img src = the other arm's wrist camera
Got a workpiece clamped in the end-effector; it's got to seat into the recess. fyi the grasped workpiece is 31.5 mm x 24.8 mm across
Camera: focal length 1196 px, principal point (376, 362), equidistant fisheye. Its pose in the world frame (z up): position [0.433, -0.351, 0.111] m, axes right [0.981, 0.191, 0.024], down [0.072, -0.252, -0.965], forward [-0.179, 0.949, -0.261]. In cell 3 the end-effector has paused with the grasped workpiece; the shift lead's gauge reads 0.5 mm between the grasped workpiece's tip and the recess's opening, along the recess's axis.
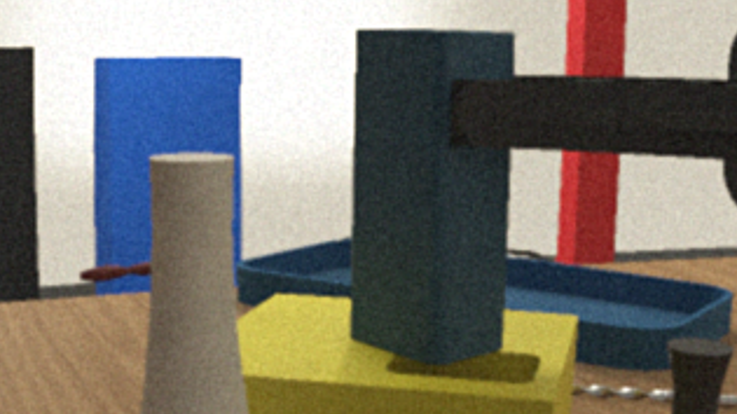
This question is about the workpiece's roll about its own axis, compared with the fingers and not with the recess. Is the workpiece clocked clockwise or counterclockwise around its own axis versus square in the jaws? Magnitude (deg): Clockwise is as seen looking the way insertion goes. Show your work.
Across its tip, its midline runs from (389, 352) to (460, 335)
Square in the fingers, that would run from (379, 347) to (470, 340)
So it's rolled about 22° counterclockwise
So: counterclockwise, 22°
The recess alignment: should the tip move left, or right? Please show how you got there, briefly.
Tip at (425, 343), recess at (464, 363)
Gap along the axis ≈ 0.5 mm
Pushed straight in, it lands at (425, 346)
Its miss has a component of 39.9 px left
Scale that way ≈ 4.29 px/mm
Offset = 39.9 / 4.29 = 9.3 mm
So: right
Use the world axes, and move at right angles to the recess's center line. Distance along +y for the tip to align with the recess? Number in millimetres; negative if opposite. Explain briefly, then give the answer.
Move right ≈ 9.3 mm, along [0.99, 0.13, 0.00]
Move farther from the camera ≈ -14.5 mm, along [-0.13, 0.99, 0.00]
y: 9.3 × 0.13 + -14.5 × 0.99 = -13.1 mm
So: -13.1
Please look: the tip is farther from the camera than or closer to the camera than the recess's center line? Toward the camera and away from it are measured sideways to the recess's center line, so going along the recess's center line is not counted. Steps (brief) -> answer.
Tip at (425, 343), recess at (464, 363)
Gap along the axis ≈ 0.5 mm
Pushed straight in, it lands at (425, 346)
Its miss has a component of 15.7 px farther from the camera
Scale that way ≈ 1.08 px/mm
Offset = 15.7 / 1.08 = 14.5 mm
So: farther
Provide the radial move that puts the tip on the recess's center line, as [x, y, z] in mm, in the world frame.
[11.1, -13.2, 0.0]
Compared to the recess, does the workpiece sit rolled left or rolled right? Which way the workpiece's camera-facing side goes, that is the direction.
left
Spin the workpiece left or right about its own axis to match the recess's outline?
right
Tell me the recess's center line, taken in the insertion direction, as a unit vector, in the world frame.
[0.00, 0.00, -1.00]
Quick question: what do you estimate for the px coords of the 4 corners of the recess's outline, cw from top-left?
(404, 343), (543, 354), (532, 385), (380, 372)
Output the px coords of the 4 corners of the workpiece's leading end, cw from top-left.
(346, 338), (417, 323), (505, 349), (434, 367)
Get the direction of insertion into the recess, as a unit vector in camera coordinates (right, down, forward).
[-0.02, 0.97, 0.26]
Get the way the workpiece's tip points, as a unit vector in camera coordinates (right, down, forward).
[-0.02, 0.96, 0.28]
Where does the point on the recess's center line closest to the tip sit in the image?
(465, 361)
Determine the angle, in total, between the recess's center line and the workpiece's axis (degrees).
1°
